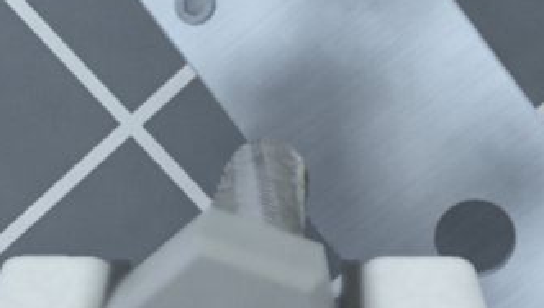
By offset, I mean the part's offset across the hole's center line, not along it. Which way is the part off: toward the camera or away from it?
Toward the camera, 10.5 mm.
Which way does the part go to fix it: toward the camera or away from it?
Away from the camera, 10.5 mm.
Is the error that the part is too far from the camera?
No
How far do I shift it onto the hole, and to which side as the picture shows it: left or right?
25.1 mm to the right
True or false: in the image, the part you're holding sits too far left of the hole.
True
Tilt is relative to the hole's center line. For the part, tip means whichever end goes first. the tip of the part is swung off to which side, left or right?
left
